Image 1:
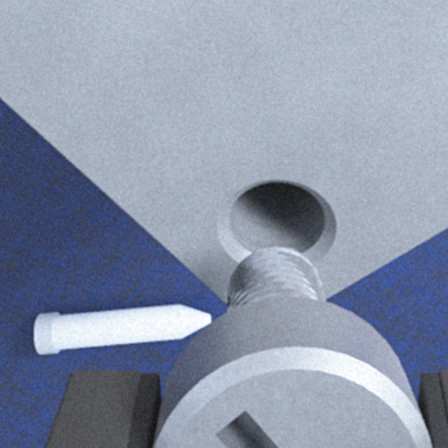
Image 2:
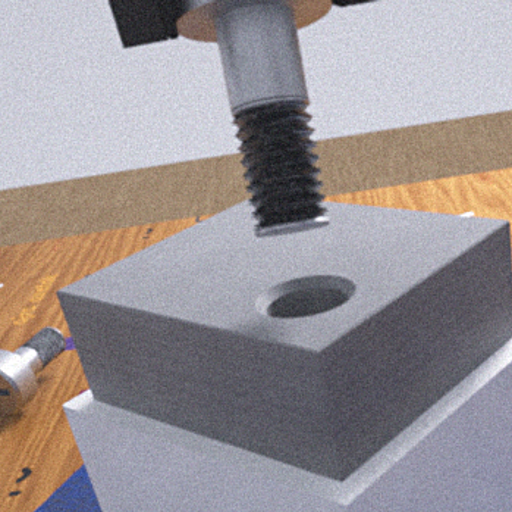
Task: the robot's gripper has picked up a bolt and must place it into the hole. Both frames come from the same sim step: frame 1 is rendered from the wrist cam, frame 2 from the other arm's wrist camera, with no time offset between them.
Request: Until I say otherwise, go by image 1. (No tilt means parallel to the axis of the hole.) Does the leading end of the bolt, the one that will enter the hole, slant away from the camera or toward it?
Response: away
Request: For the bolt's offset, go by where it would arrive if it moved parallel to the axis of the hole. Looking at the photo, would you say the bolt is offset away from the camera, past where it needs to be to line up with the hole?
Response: Yes
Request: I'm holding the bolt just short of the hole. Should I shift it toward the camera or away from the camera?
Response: I should shift it toward the camera.
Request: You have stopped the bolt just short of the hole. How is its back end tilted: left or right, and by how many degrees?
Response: Right, 3°
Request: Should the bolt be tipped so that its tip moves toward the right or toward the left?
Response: Its tip should move toward the right.
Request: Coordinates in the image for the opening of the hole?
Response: [276, 228]
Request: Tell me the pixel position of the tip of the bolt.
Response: [274, 290]
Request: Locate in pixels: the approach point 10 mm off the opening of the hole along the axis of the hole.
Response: [276, 266]
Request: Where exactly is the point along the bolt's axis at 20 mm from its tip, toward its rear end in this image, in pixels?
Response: [280, 343]
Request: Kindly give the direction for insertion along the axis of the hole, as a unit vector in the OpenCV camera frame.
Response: [0.00, -0.46, 0.89]
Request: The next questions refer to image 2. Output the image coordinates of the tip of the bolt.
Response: [292, 231]
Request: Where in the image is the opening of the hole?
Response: [305, 295]
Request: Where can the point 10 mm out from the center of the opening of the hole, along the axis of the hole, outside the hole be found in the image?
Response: [296, 250]
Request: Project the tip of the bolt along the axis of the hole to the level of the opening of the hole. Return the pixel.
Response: [305, 297]
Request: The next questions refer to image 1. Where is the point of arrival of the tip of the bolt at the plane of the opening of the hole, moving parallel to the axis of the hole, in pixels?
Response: [276, 233]
